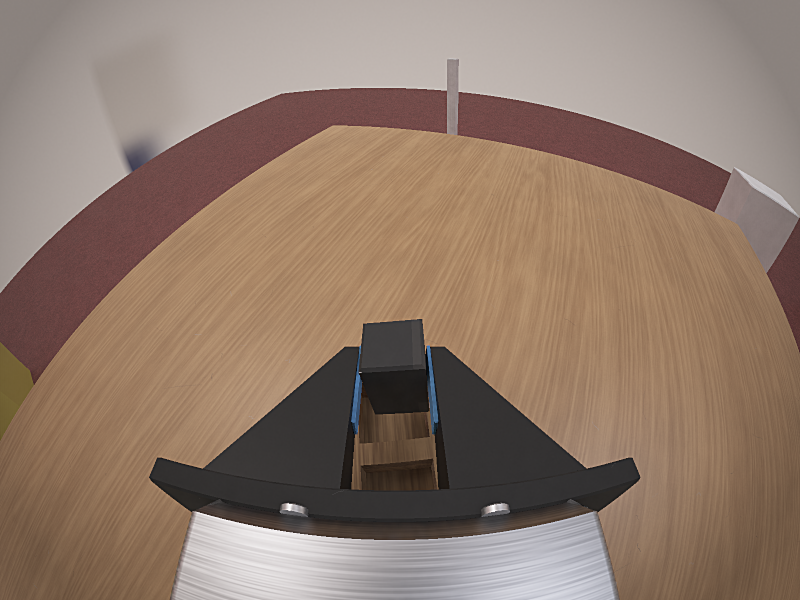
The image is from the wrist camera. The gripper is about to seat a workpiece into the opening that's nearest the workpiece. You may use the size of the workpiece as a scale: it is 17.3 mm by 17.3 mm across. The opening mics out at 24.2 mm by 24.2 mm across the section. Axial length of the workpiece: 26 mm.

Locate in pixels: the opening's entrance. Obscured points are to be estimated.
(391, 409)

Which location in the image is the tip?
(402, 391)

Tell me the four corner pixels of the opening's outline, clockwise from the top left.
(357, 383), (421, 376), (429, 436), (359, 443)

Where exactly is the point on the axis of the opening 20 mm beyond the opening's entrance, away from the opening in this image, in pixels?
(387, 384)

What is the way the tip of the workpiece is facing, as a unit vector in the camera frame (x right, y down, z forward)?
[0.13, 0.72, 0.68]

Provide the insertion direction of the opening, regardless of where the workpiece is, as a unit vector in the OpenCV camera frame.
[0.06, 0.68, 0.73]

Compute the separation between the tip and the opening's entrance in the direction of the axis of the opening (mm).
10.4 mm

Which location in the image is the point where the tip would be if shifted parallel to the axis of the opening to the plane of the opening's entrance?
(403, 404)

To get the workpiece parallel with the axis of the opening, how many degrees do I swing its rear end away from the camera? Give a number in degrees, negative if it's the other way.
-4

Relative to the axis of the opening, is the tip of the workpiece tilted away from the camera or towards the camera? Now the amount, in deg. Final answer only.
Towards, 4°

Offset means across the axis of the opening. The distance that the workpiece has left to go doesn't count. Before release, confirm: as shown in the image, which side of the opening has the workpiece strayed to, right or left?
Right

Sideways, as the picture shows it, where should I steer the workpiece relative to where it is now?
Further left

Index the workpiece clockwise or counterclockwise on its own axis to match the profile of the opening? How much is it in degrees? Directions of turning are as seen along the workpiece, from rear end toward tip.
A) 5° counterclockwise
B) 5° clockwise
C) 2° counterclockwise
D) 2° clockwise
A

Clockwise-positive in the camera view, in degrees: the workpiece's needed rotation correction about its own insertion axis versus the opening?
-5°

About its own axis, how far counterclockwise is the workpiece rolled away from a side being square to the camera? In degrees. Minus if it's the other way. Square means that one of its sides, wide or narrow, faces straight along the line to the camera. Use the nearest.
-10

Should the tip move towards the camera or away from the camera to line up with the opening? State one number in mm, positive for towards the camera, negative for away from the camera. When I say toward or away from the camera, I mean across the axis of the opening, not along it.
+1.5

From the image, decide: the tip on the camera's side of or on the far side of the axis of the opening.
Far side
